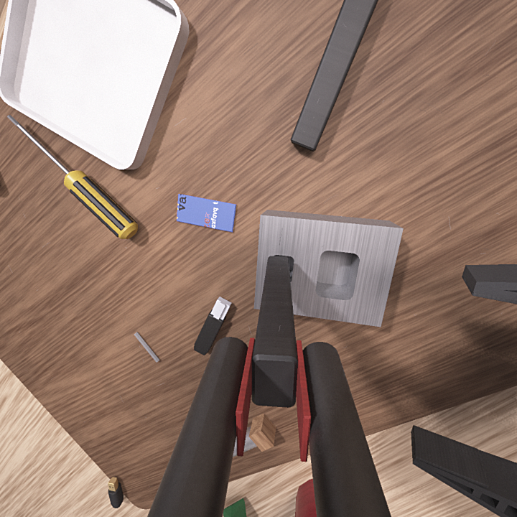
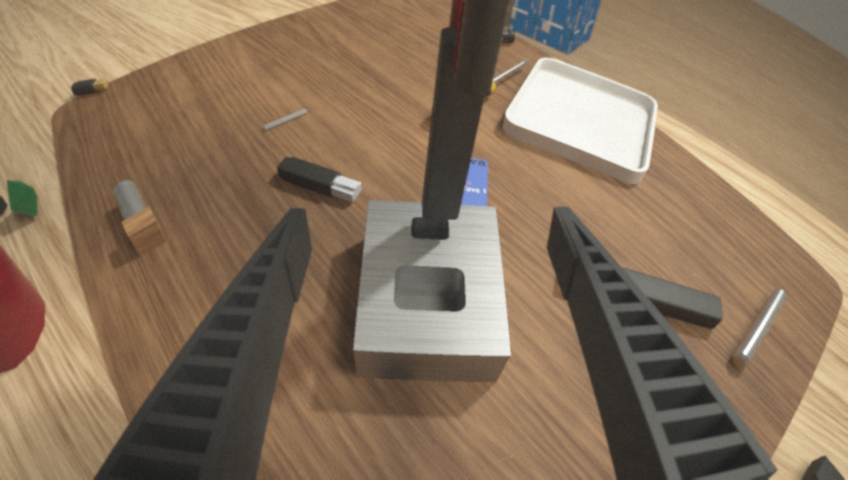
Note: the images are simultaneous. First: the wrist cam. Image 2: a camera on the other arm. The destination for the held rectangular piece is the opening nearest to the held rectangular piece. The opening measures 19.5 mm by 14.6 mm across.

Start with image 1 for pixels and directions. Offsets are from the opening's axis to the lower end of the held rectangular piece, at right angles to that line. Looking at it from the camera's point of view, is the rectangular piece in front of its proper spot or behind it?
front

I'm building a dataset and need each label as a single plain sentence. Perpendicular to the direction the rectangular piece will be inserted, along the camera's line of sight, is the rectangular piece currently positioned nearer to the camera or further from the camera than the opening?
It is positioned nearer to the camera.

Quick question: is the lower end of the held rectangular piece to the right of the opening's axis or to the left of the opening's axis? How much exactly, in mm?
Left, 2.7 mm

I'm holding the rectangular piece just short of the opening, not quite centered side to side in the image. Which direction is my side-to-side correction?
Rightward.
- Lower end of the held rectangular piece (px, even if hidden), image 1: [277, 269]
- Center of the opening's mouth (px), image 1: [282, 269]
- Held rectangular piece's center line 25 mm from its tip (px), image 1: [277, 284]
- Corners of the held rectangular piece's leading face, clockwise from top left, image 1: [269, 256], [286, 257], [285, 281], [268, 280]
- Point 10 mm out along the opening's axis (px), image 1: [280, 274]
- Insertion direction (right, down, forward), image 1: [0.18, -0.28, 0.94]
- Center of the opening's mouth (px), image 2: [430, 228]
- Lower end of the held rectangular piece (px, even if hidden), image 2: [439, 210]
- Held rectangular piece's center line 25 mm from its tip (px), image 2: [445, 177]
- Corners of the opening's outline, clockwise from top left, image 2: [411, 216], [448, 218], [449, 240], [410, 238]
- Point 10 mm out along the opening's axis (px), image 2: [431, 215]
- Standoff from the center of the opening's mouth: 11.6 mm
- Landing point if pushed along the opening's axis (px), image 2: [437, 225]
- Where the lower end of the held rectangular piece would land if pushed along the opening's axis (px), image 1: [279, 263]
